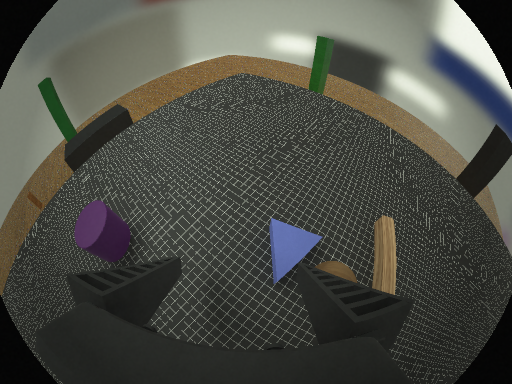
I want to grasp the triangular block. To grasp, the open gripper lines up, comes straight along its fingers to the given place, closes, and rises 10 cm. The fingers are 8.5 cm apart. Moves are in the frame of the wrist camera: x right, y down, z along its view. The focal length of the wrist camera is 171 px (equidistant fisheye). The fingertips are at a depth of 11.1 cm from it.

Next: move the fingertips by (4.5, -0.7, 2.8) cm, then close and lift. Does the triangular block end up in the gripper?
Yes
